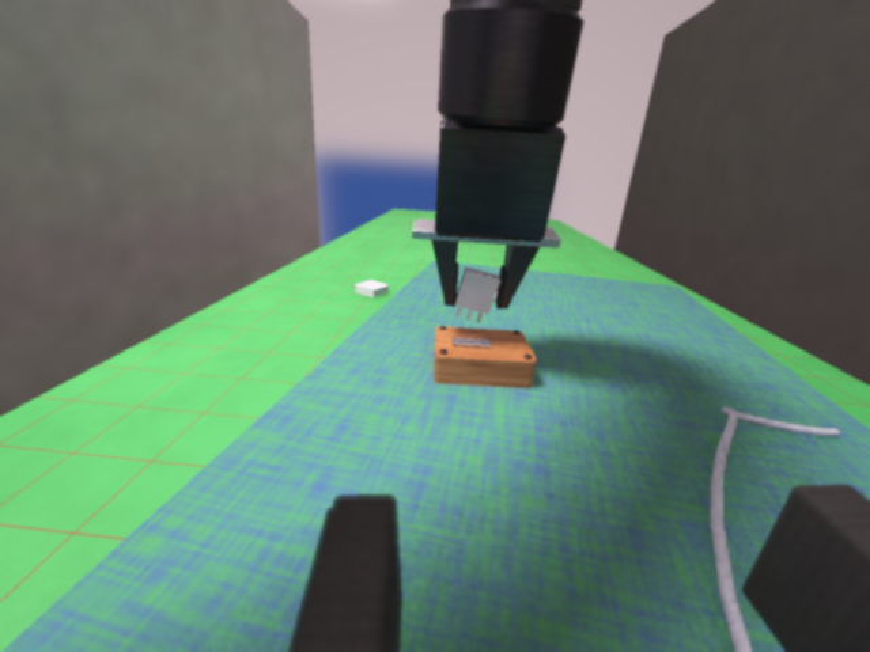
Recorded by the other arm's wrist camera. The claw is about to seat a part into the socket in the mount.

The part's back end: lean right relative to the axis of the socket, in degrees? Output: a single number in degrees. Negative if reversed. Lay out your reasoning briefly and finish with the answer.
Tip at (467, 319)
30 mm back along its center line: (480, 281)
If it were straight, that would be at (471, 279)
The difference has a component of 8.6 px right
At about 1.43 px/mm, that's 8.6 / 1.43 = 6.0 mm
Its back end leans asin(6.0 / 30) = 12° that way, so its tip points left
Answer: 12
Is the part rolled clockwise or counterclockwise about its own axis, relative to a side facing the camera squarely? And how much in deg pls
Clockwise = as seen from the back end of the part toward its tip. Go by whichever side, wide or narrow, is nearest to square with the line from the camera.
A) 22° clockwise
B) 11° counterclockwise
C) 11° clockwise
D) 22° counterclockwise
B
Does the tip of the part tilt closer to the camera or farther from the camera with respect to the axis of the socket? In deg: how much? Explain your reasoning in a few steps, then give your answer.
If it were straight, the part would be seen about 69° from end-on
It's seen about 67° from end-on
Its back end leans 69 - 67 = 2° closer to the camera, so its tip points farther from the camera
Answer: 2° farther
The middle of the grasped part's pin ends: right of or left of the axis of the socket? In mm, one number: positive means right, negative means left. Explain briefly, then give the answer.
Tip at (467, 319), socket at (471, 341)
Gap along the axis ≈ 7.9 mm
Pushed straight in, it lands at (466, 328)
Its miss has a component of 6.0 px left
Scale that way ≈ 1.4 px/mm
Offset = 6.0 / 1.4 = 4.3 mm
Answer: -4.3
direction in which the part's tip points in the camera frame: [-0.25, 0.87, 0.43]
